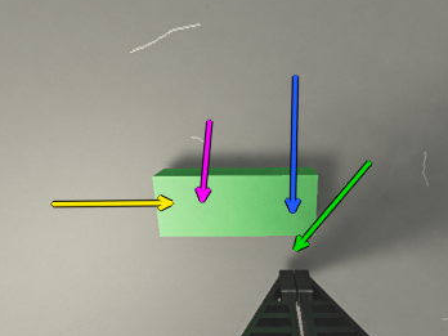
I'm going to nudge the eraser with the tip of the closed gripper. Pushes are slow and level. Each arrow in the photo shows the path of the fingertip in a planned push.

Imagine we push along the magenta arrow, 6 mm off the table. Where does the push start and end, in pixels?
From (209, 121) to (202, 199)

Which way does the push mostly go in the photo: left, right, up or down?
down

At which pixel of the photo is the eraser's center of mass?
(237, 201)

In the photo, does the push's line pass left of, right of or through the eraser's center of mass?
Left of it

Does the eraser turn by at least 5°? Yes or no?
Yes
